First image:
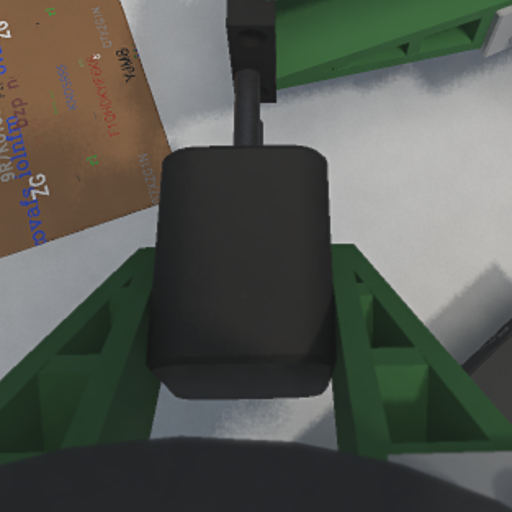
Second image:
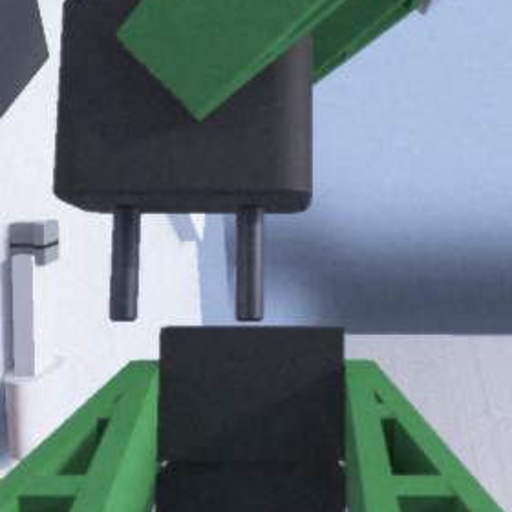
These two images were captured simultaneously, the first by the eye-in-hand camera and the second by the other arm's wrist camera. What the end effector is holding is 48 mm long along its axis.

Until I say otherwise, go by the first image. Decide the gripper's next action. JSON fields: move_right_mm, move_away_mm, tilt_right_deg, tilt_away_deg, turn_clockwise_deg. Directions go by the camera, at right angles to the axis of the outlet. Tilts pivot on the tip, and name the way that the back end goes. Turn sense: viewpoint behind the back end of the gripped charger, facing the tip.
{"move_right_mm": 0.5, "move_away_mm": -10.2, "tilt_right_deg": 0, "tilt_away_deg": 0, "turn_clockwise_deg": 0}
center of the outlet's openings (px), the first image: (253, 67)
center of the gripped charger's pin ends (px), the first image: (250, 98)
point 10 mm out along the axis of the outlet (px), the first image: (252, 119)
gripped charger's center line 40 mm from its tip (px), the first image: (246, 327)
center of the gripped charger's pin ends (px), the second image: (186, 321)
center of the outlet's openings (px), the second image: (253, 326)
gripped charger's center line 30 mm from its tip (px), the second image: (190, 126)
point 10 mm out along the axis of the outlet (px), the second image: (253, 258)
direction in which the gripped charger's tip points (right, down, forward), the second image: [0.00, 0.98, -0.19]
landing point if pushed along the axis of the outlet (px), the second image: (186, 326)
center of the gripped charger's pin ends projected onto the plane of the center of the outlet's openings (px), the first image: (250, 95)
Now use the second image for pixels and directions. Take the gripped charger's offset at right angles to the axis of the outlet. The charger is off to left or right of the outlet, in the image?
Left
